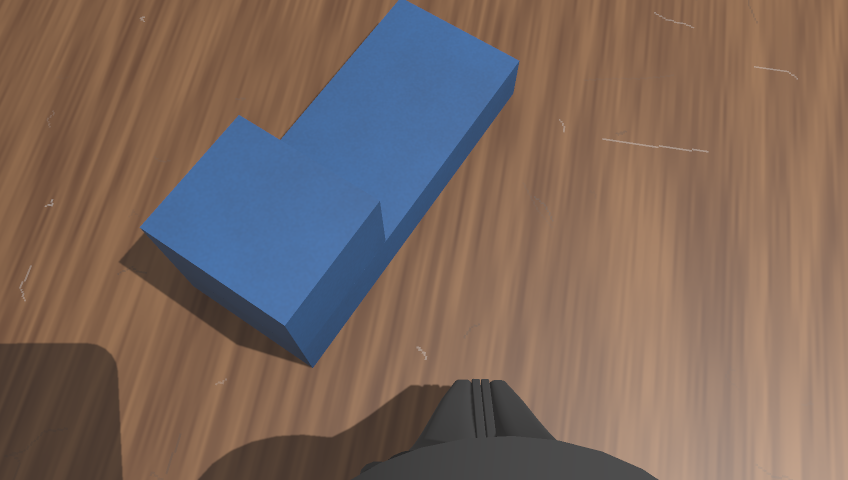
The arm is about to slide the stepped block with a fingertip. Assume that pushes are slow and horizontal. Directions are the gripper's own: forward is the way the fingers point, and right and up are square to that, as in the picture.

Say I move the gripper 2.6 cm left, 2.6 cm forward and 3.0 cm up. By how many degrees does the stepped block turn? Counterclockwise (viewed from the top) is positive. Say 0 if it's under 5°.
0
